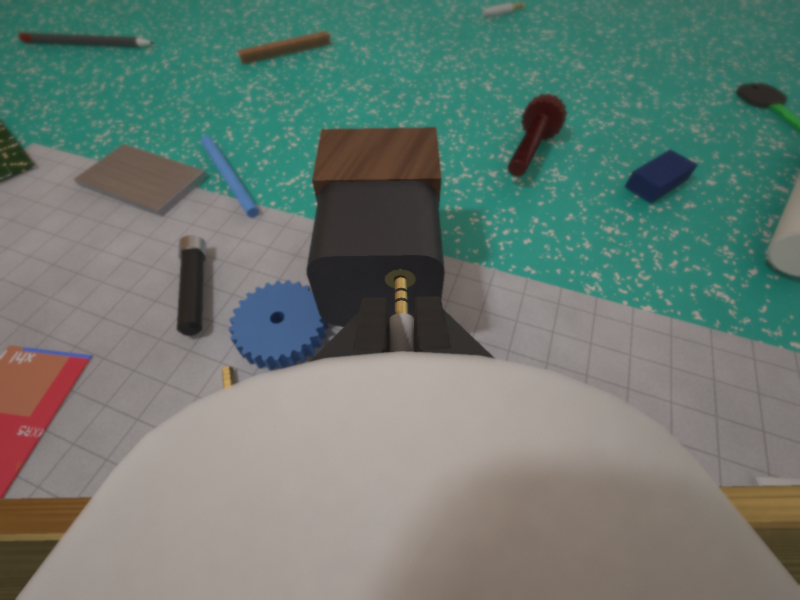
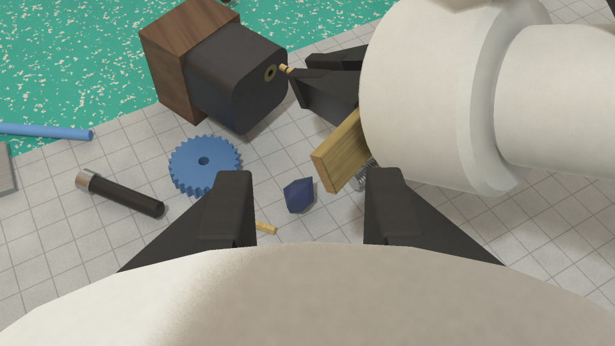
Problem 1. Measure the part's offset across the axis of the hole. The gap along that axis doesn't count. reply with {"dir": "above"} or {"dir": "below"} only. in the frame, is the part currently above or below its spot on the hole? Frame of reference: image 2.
{"dir": "above"}
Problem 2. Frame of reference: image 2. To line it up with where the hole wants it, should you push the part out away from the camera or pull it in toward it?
Push out
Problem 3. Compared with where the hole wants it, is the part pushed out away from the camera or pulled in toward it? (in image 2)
Pulled in
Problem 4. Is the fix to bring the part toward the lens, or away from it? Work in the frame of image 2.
Away from the lens, 6.6 mm.
